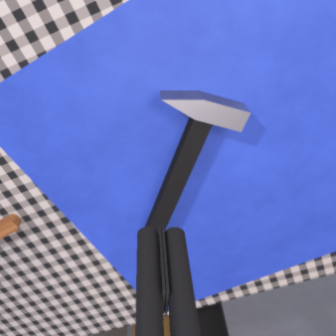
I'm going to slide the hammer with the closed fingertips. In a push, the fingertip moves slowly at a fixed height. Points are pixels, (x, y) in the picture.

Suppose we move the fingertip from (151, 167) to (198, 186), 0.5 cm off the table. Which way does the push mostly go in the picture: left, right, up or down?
right

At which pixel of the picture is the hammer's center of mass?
(205, 118)

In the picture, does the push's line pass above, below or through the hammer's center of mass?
Below it

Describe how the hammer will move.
It slides, and turns counterclockwise by about 30° (seen from above).
